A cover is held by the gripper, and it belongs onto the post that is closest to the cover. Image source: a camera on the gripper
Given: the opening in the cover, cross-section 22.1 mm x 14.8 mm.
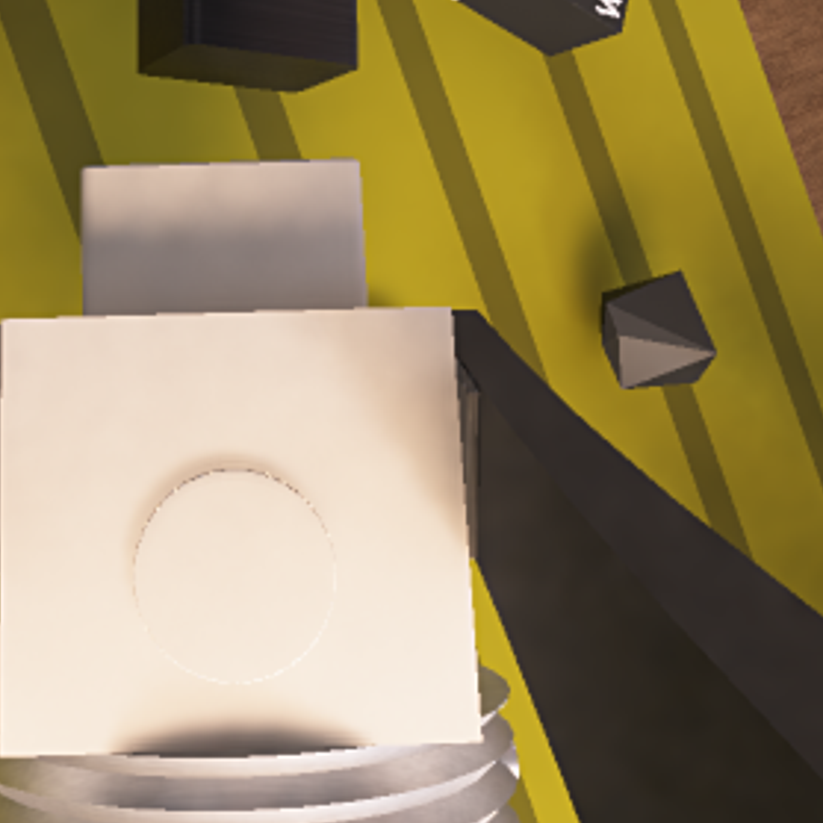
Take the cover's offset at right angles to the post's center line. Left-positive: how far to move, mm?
-3.2 mm
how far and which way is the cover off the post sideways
3.2 mm left
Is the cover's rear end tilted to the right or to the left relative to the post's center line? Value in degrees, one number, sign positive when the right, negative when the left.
1
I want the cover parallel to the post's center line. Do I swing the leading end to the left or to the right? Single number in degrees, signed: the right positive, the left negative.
1
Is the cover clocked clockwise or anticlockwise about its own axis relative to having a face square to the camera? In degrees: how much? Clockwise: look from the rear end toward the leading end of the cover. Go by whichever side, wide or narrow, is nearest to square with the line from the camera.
1° clockwise
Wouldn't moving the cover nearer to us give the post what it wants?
Yes
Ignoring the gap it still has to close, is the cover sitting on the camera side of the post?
No
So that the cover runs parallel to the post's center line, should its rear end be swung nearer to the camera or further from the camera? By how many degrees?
1° further
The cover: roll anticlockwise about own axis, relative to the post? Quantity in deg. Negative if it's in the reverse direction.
27
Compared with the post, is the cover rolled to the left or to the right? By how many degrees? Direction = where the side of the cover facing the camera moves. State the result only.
27° left
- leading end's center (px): x=219, y=178
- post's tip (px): x=247, y=70
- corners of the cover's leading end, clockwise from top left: x=79, y=165, x=361, y=157, x=338, y=190, x=100, y=197
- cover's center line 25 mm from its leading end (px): x=226, y=404
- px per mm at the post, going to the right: 9.1
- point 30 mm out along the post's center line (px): x=251, y=346
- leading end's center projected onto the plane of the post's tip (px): x=219, y=82
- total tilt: 1°
